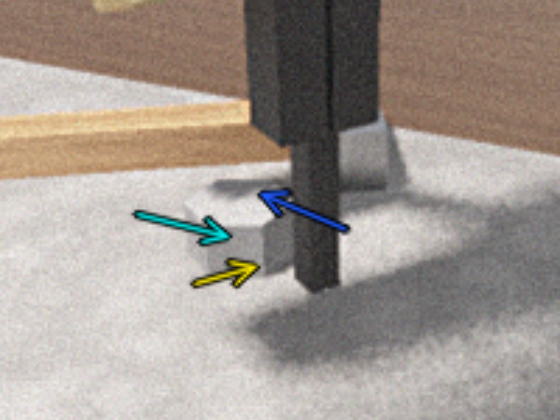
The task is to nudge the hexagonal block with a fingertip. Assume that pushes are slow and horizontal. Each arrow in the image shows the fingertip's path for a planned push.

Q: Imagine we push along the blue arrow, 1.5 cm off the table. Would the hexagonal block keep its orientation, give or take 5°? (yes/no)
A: no
